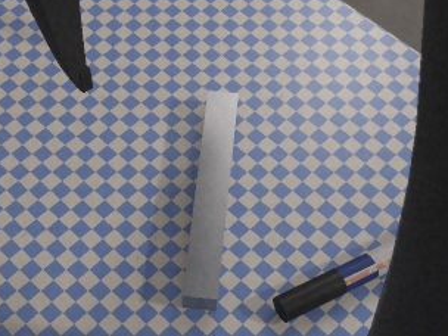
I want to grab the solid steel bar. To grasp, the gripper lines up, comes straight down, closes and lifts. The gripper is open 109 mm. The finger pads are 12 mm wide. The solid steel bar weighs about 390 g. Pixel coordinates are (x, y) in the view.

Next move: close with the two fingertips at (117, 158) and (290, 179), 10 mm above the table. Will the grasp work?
Yes
